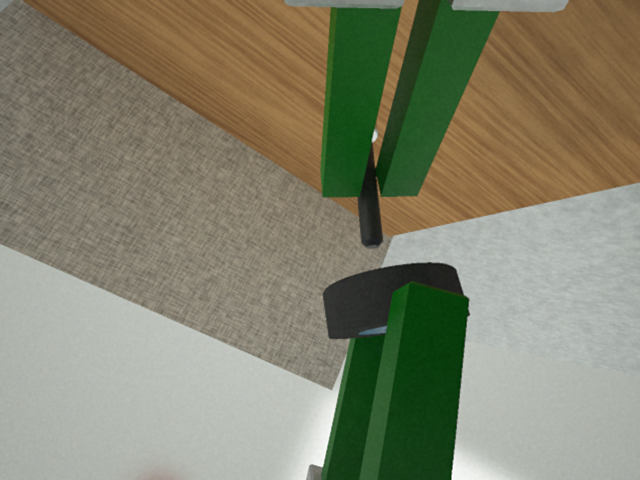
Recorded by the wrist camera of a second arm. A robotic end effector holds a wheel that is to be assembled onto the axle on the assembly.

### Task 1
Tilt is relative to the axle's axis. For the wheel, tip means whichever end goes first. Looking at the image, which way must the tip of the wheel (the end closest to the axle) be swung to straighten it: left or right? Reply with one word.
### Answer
right
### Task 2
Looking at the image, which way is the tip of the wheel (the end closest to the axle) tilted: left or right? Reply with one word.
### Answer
left
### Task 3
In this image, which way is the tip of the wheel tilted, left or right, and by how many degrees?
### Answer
Left, 6 degrees
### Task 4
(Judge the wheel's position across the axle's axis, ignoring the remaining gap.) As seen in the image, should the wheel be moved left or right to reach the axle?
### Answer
Left
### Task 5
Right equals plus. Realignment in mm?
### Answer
-3.7 mm
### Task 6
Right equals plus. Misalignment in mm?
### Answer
3.7 mm
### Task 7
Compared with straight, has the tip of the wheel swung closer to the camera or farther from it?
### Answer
farther
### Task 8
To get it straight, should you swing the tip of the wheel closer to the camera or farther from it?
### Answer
closer
